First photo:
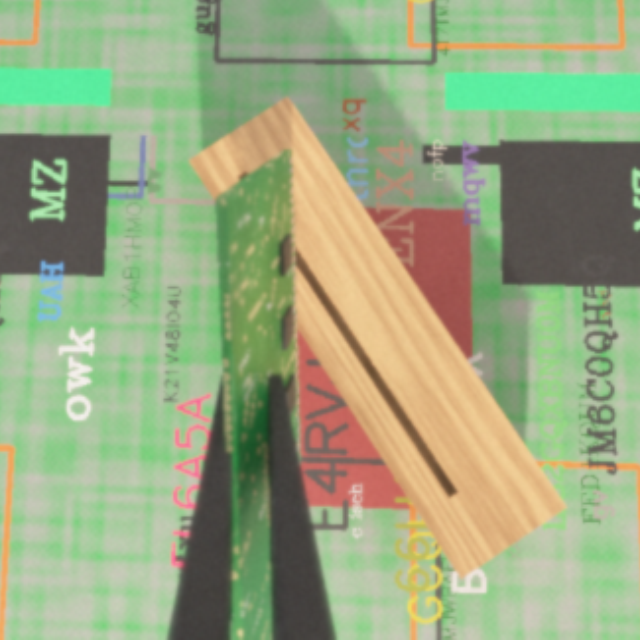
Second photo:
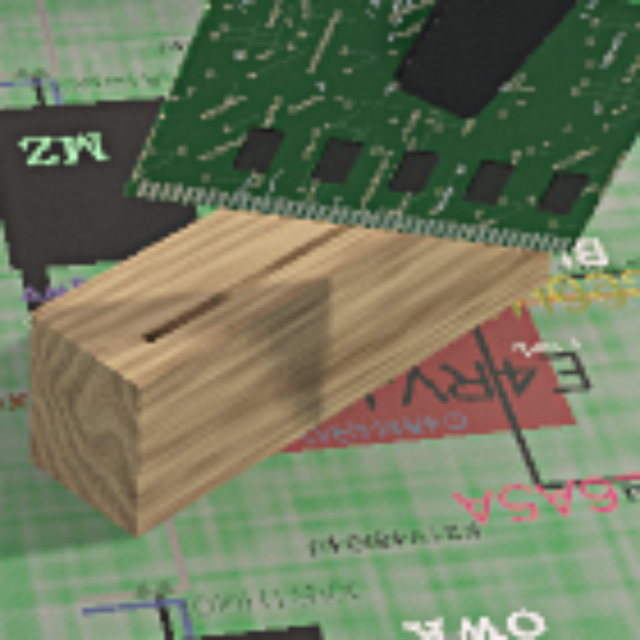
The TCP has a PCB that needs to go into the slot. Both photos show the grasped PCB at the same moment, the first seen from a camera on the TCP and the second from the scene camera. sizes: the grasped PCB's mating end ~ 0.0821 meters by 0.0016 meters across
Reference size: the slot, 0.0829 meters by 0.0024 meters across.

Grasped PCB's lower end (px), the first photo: (294, 346)
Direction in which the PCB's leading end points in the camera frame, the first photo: [0.20, -0.14, 0.97]
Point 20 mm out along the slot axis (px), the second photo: (324, 147)
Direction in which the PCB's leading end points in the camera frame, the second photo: [-0.35, 0.72, 0.60]
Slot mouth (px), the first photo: (344, 329)
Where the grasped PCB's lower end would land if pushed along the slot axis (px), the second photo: (349, 277)
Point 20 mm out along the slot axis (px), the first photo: (351, 334)

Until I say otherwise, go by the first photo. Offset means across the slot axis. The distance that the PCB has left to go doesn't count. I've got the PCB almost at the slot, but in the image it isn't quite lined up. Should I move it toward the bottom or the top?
top

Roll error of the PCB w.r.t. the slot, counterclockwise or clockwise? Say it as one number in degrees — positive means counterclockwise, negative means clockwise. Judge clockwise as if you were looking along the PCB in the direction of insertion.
-33
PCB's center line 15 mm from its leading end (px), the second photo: (385, 160)

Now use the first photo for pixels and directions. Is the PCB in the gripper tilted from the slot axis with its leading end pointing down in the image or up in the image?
Up

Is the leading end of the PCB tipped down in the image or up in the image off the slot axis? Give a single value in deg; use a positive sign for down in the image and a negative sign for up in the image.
-16
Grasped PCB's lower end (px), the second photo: (353, 223)
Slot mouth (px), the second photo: (318, 241)
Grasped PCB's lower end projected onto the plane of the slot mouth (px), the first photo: (293, 342)

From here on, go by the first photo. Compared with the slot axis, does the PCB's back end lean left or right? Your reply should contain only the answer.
Left

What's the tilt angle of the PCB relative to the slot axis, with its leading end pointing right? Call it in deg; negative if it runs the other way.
9

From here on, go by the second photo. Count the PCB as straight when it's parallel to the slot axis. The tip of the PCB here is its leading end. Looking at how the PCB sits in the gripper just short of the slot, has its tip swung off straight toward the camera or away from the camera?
Its tip has swung 5° away from the camera.

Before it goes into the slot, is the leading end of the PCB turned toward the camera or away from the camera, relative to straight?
away
